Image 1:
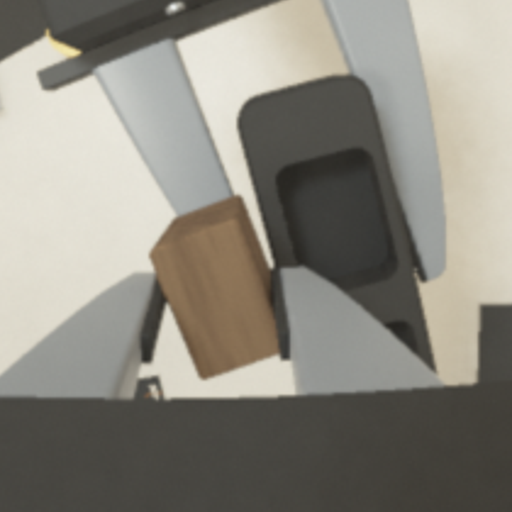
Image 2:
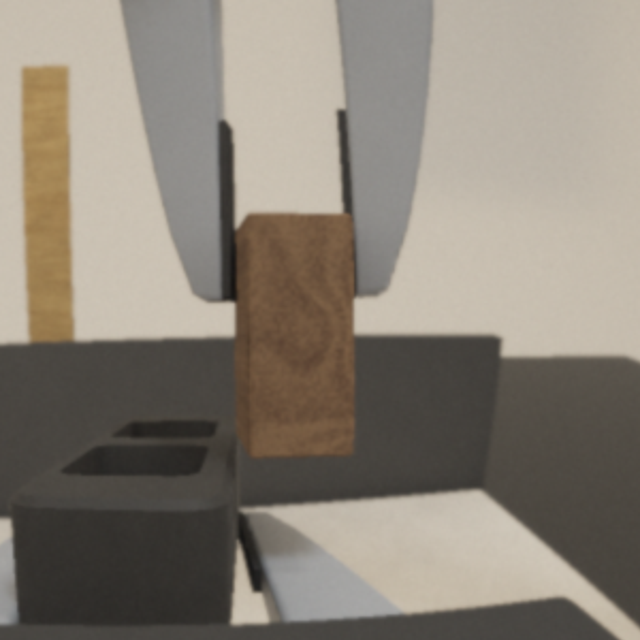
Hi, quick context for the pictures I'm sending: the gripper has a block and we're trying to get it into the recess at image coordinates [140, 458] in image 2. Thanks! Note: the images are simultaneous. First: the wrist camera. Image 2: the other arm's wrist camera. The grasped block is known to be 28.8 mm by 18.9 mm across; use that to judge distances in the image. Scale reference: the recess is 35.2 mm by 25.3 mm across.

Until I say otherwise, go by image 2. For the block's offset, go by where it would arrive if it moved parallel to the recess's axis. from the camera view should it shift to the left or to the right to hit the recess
to the left
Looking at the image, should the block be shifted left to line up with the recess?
Yes
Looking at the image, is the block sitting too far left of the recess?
No
